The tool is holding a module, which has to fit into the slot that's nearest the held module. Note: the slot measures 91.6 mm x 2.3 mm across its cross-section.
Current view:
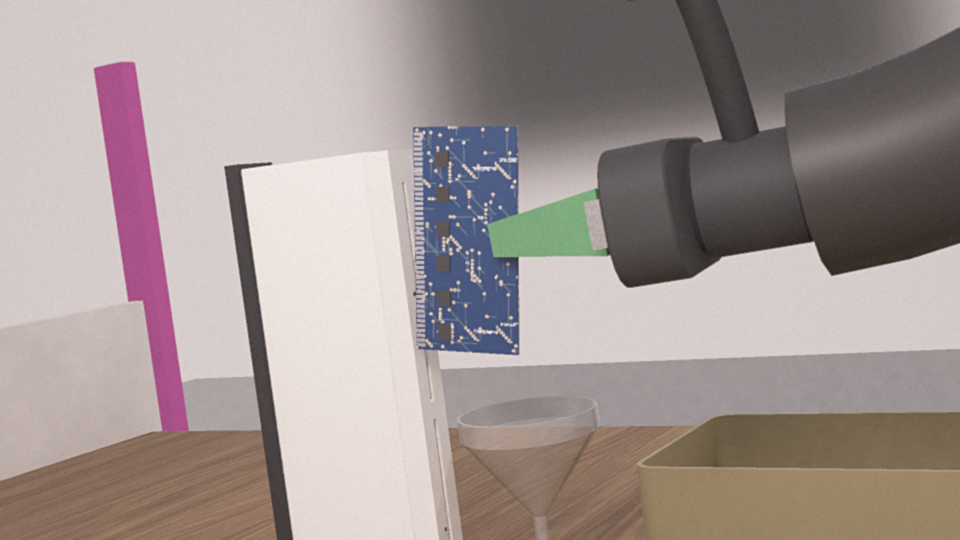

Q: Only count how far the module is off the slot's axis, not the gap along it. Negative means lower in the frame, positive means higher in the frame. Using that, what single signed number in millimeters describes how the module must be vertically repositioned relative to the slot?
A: -22.1 mm
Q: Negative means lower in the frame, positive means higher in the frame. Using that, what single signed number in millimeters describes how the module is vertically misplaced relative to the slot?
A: +22.1 mm
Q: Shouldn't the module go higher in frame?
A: No
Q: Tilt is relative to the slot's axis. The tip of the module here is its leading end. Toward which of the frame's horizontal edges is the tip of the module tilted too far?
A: Toward the top edge
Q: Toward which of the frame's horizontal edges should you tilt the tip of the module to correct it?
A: Toward the bottom edge
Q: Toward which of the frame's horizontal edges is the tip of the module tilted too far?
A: Toward the top edge
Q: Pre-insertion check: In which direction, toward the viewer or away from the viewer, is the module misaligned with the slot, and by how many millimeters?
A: Toward the viewer, 13.7 mm
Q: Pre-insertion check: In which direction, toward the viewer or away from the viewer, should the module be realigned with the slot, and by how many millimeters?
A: Away from the viewer, 13.7 mm
